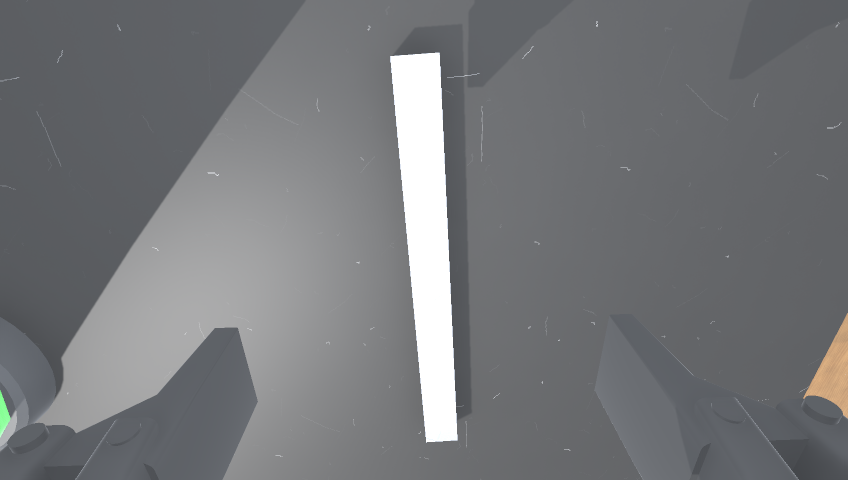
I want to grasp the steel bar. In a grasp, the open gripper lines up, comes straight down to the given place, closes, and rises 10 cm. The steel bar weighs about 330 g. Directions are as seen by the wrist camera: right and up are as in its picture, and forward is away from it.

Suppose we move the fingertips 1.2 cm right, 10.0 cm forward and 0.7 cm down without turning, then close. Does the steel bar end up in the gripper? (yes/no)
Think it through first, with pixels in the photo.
Open fingertips: [361, 317] and [536, 311]
Their height above the table: 0.6 cm
Way in: clear.
The fingers overlap it by 0.7 cm from their tips.
Width at the pads: 1.8 cm
Once gripped, the pads press on it head-on.
Weight: about 330 g
Center of mass: [430, 284], 1.8 cm horizontally from the middle of where it's gripped
The pads can hold that.
Answer: yes

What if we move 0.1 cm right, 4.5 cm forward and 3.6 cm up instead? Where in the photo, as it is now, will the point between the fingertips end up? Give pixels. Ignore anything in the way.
[427, 221]

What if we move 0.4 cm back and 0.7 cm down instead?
[425, 395]
